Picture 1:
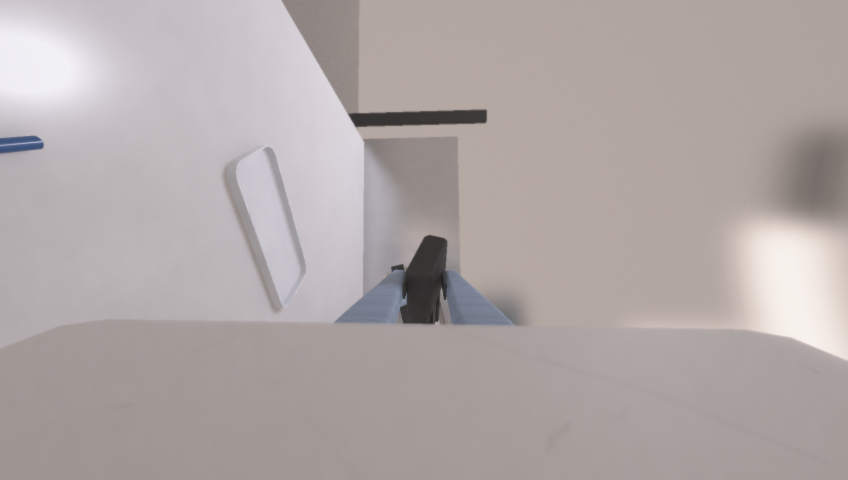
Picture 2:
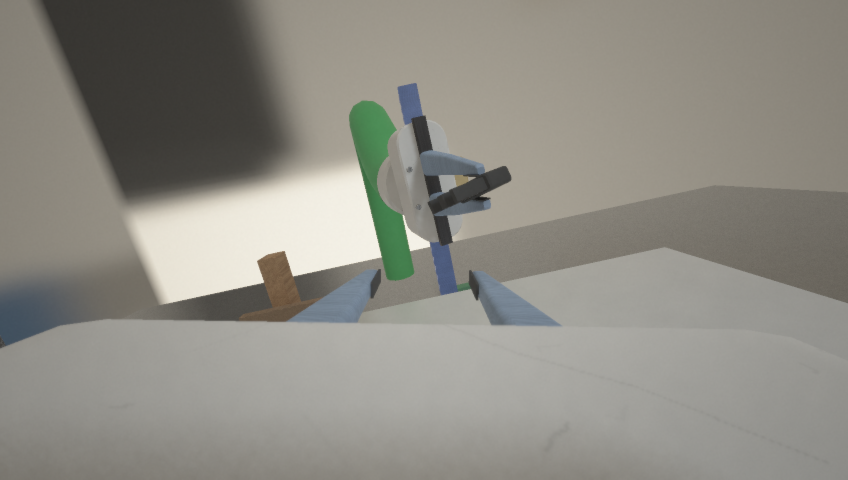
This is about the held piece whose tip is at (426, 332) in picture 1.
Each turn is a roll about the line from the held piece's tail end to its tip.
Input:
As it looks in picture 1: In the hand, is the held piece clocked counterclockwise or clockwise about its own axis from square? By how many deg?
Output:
Clockwise, 17°

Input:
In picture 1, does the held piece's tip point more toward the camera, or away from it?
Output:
Away

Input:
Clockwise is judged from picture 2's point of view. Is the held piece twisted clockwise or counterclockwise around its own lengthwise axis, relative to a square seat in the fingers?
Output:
Counterclockwise

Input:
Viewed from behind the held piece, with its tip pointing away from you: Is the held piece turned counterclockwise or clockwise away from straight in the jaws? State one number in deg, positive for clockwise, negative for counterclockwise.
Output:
17

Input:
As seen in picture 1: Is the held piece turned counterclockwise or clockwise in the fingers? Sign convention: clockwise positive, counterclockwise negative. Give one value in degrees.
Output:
17

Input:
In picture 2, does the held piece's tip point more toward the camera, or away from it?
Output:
Toward
